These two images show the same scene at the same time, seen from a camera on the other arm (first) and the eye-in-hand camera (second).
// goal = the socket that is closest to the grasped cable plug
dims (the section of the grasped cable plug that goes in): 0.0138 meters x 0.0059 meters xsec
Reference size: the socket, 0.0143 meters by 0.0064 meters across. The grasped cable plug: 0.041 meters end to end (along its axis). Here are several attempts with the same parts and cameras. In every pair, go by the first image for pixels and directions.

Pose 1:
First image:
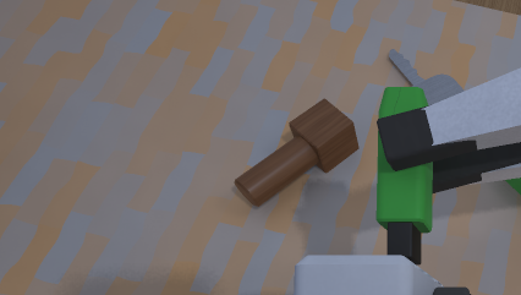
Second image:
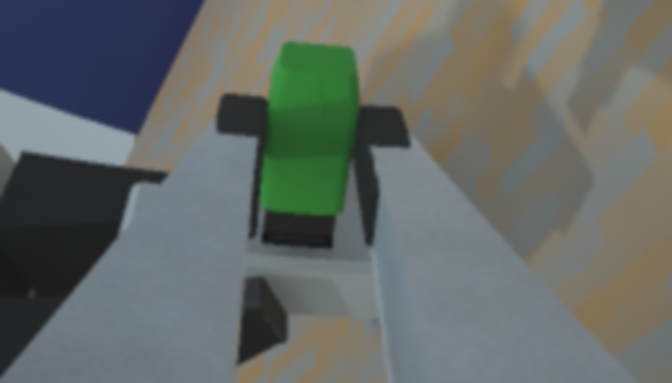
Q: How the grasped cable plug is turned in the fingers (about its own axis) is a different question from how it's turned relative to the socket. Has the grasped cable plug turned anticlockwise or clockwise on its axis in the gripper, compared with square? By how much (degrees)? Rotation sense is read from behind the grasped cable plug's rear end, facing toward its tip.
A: 0°
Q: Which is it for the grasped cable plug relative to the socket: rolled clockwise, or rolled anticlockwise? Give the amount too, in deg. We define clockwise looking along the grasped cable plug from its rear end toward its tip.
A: 0°
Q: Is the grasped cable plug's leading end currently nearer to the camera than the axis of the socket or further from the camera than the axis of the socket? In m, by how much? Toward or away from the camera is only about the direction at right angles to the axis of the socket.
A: 0.000 m
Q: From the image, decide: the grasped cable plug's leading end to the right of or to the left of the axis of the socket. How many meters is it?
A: 0.000 m
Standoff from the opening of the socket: 0.003 m

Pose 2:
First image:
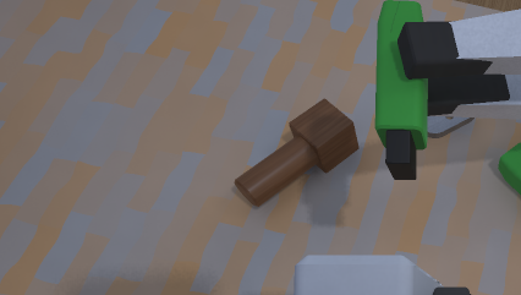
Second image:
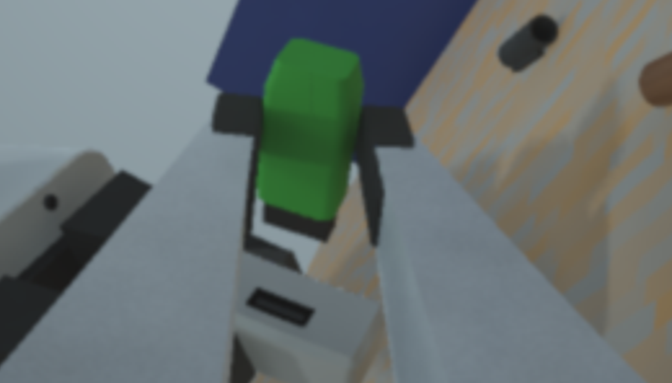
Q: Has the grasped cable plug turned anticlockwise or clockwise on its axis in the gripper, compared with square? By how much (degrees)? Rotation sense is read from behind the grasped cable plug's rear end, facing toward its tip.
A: 20° clockwise
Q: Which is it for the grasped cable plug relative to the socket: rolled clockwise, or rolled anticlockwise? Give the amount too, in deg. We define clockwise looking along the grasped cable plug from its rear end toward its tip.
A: 3° anticlockwise
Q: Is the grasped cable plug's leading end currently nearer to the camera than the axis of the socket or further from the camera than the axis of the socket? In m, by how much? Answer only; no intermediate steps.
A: 0.002 m further
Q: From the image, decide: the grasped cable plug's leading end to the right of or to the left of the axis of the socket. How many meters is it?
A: 0.001 m left
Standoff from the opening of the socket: 0.026 m

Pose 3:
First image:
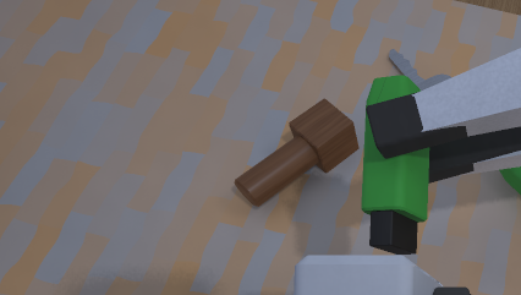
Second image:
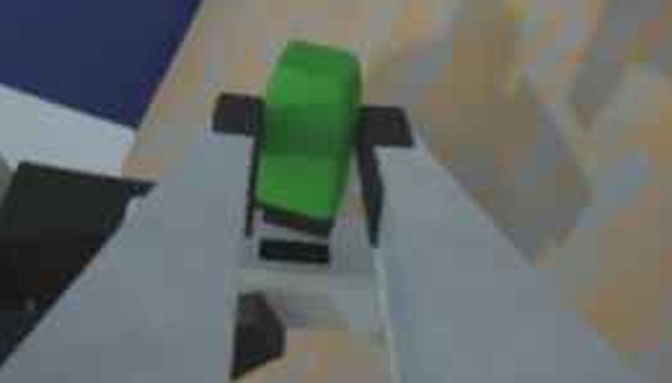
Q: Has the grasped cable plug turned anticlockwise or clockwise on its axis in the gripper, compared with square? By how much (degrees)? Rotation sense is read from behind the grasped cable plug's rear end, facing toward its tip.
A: 16° clockwise
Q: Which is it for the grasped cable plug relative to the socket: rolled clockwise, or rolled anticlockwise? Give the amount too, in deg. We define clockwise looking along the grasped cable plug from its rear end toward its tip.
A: 16° clockwise
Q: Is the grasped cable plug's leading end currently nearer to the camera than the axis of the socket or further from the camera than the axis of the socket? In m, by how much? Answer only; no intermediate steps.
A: 0.001 m further
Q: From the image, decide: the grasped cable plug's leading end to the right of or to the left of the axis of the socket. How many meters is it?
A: 0.003 m left
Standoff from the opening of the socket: 0.006 m

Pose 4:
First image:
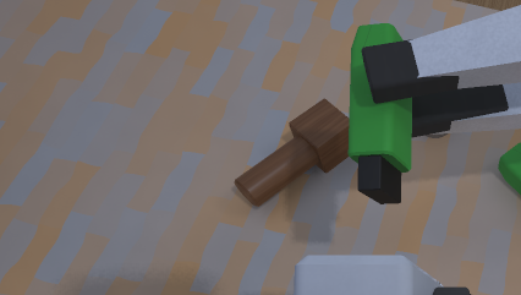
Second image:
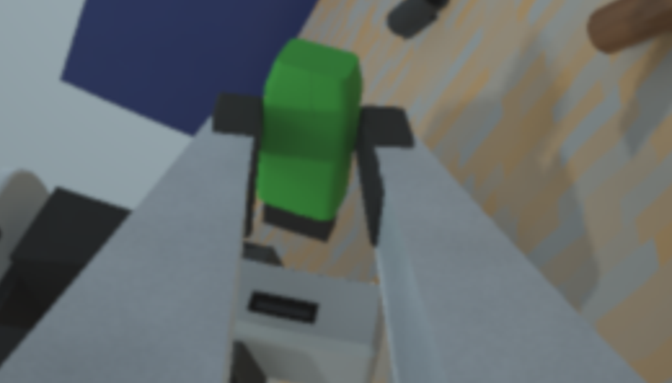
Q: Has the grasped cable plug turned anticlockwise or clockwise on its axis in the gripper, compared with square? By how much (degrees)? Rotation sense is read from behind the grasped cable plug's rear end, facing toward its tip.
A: 19° clockwise
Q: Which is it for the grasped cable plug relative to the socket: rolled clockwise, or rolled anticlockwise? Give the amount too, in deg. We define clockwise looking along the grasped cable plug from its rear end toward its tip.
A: 9° clockwise
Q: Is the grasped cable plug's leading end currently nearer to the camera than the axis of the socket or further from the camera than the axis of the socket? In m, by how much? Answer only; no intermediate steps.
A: 0.002 m further
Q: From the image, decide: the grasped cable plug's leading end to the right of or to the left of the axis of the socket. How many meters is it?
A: 0.006 m left
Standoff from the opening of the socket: 0.019 m
